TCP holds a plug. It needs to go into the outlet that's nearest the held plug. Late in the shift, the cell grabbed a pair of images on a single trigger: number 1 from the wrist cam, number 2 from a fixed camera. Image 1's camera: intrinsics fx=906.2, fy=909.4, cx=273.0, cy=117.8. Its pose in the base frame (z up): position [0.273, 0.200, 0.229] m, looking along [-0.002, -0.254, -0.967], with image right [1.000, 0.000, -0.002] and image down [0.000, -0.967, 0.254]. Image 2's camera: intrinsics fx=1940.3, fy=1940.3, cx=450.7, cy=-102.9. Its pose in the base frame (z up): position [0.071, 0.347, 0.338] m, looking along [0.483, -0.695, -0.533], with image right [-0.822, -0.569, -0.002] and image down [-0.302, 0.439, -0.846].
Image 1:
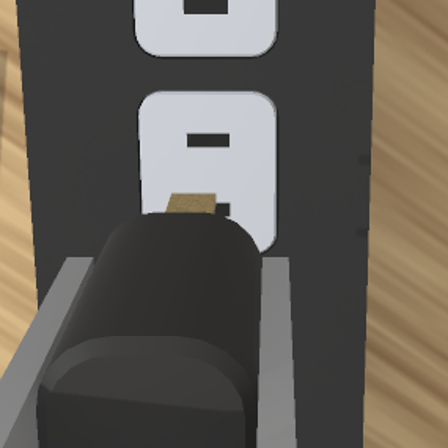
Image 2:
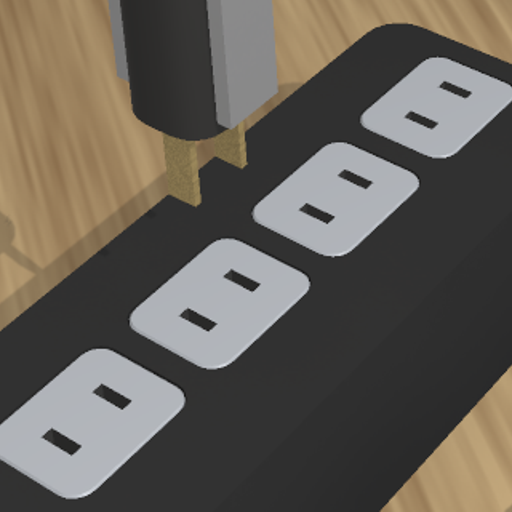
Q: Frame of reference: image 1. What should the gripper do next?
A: It's lined up and straight, so push it straight in.
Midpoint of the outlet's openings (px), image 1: [208, 175]
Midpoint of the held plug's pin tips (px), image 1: [195, 239]
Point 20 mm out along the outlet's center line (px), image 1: [199, 216]
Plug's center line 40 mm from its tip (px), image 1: [161, 391]
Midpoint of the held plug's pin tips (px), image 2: [208, 180]
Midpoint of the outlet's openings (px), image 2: [220, 299]
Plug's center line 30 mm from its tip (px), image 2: [196, 46]
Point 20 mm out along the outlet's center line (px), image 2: [213, 219]
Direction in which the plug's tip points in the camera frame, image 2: [0.00, 0.85, 0.53]
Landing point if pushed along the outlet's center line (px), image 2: [219, 300]
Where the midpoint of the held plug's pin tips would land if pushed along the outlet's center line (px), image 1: [209, 174]
